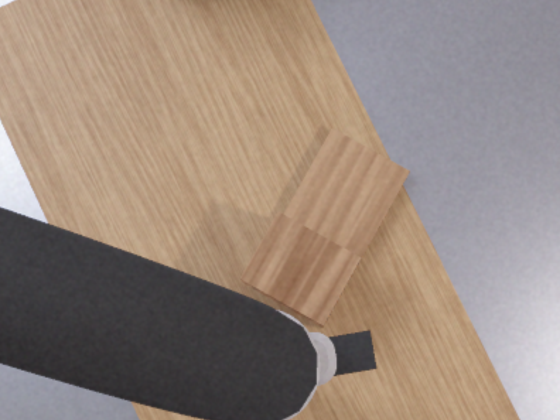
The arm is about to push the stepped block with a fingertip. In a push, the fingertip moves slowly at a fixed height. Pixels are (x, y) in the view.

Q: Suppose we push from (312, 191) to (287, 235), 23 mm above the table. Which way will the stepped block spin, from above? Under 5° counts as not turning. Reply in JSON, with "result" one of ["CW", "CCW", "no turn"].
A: {"result": "CCW"}

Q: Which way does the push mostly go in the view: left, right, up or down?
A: down
